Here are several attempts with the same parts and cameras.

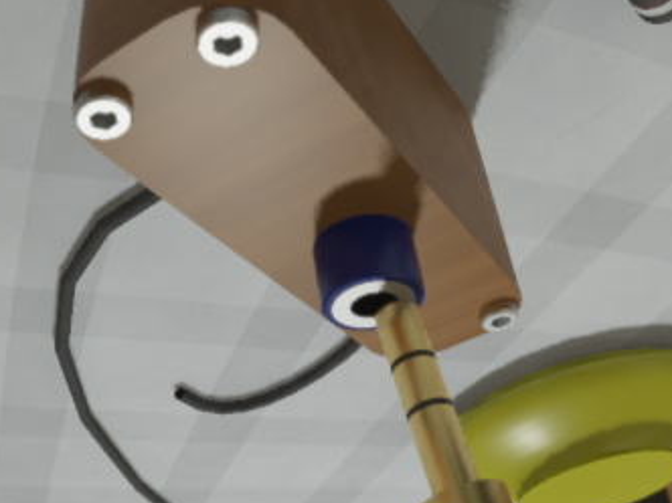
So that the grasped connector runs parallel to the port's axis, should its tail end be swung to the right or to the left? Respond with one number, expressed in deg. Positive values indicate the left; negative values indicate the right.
6
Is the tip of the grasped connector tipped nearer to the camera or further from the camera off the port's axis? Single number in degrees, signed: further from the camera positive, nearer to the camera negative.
2

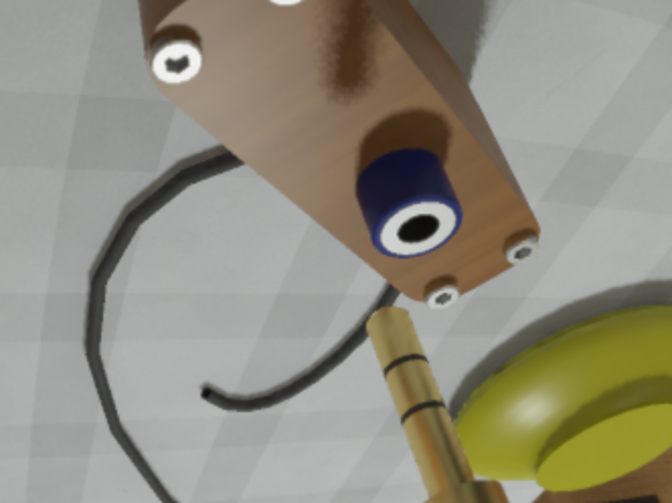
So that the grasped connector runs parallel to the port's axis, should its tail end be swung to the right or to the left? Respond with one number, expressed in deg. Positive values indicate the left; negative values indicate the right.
1
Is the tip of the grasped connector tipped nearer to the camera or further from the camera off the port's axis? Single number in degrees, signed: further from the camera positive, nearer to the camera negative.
0

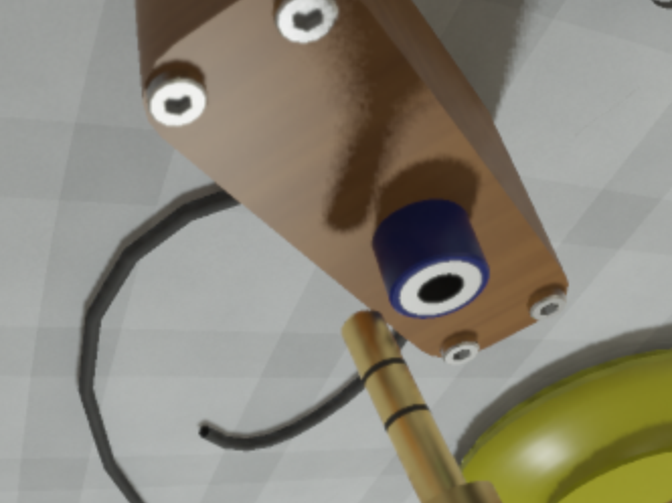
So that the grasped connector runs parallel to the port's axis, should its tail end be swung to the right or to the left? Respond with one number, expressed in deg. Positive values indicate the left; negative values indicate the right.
7
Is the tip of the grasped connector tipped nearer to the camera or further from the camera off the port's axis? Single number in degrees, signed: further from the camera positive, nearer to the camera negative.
-3

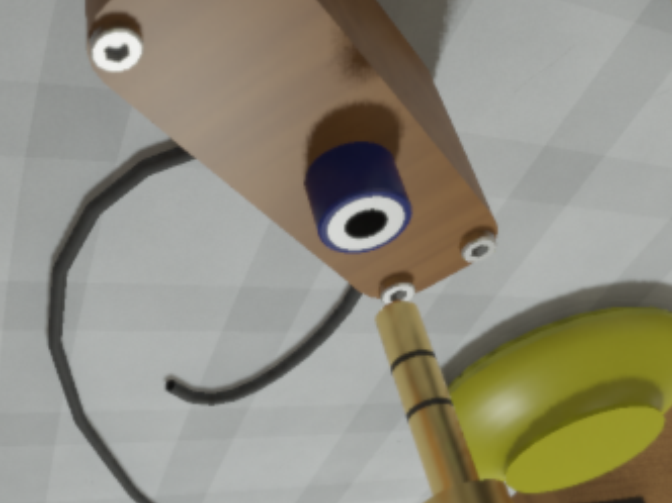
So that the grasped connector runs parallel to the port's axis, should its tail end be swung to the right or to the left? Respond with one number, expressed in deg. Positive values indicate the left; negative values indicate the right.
0
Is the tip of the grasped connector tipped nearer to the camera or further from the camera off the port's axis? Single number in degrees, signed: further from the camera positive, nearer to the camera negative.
0

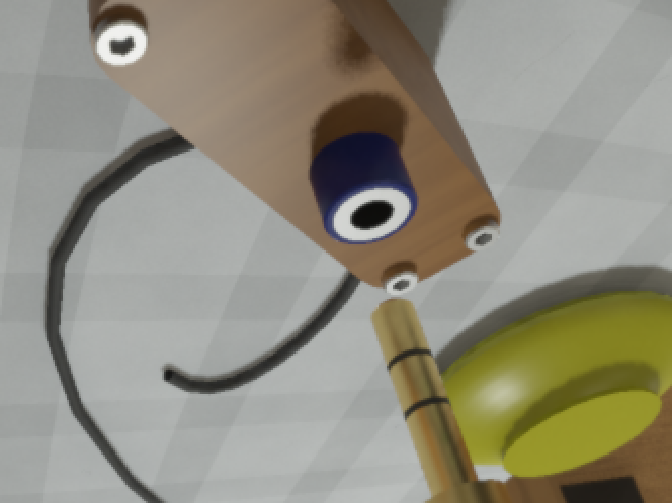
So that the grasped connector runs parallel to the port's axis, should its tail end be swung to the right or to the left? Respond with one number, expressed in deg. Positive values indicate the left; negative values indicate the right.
0
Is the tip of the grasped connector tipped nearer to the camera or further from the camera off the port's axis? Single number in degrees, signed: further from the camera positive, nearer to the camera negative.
0

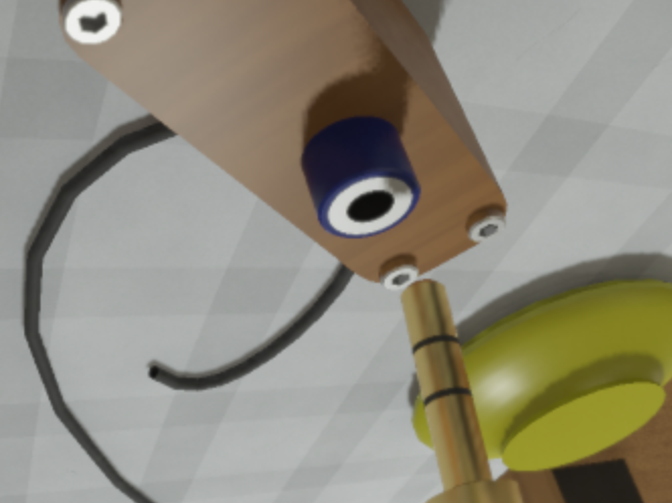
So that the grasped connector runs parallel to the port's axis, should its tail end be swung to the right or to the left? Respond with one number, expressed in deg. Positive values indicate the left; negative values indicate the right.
-7
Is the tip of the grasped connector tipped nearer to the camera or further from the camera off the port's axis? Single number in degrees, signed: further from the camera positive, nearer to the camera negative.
-2

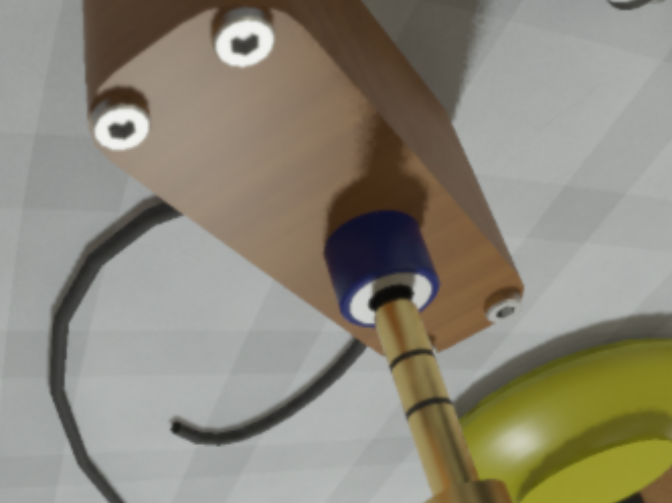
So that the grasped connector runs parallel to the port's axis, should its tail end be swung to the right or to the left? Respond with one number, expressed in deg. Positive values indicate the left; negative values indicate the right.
0
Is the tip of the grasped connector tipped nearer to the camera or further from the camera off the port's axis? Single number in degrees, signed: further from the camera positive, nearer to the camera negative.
0

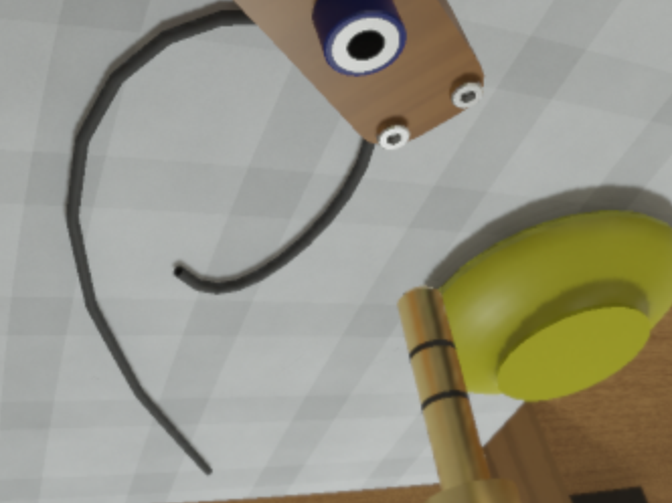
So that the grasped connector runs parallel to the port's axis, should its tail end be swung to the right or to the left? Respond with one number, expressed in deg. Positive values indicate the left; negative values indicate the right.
-5
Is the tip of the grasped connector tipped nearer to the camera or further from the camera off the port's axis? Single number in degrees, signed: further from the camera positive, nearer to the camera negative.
-2
